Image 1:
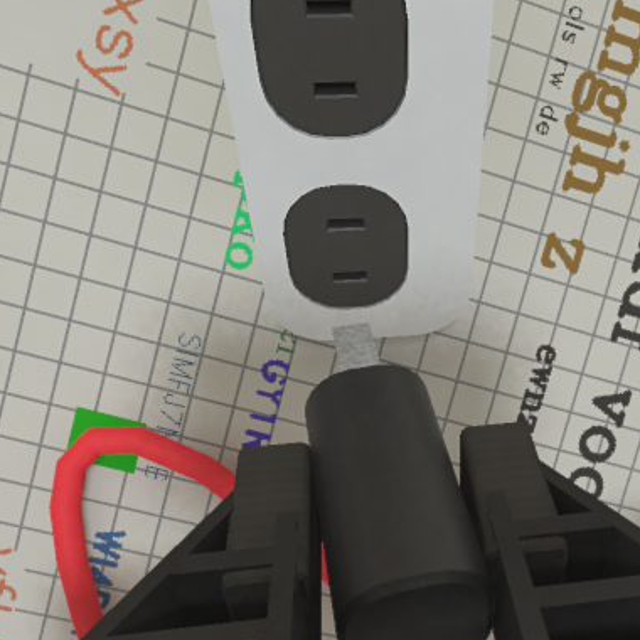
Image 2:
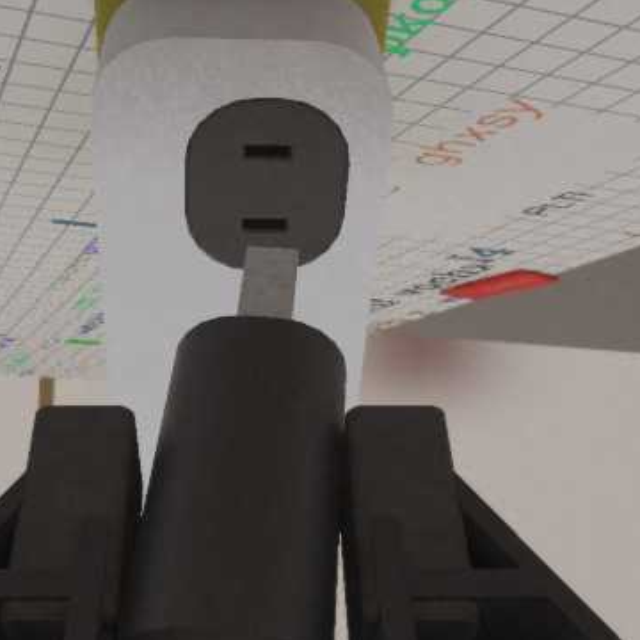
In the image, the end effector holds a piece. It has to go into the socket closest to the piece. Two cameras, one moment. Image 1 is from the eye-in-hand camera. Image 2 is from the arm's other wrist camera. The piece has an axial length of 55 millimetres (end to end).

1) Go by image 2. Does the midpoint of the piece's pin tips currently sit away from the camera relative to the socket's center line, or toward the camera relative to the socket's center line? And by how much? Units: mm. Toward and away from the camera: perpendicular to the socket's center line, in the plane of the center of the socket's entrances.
toward, 2 mm

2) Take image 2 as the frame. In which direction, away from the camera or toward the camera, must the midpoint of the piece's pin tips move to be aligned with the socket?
away

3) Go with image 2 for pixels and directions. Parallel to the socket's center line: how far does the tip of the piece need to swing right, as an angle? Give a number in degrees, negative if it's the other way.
-6.5

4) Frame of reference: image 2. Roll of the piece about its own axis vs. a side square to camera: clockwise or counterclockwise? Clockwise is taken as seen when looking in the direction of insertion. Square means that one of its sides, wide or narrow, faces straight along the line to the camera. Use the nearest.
counterclockwise

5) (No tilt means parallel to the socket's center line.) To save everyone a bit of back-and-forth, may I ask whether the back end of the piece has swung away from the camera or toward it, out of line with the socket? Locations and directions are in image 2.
Away
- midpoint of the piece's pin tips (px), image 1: [353, 355]
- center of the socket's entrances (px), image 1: [348, 251]
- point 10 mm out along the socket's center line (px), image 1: [349, 283]
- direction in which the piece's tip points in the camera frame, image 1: [-0.23, -0.66, 0.72]
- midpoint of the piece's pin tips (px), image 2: [272, 288]
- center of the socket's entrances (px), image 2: [266, 189]
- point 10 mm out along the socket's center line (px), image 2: [267, 227]
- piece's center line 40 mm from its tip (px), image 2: [238, 560]
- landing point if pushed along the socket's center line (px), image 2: [267, 176]
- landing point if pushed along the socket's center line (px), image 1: [348, 261]
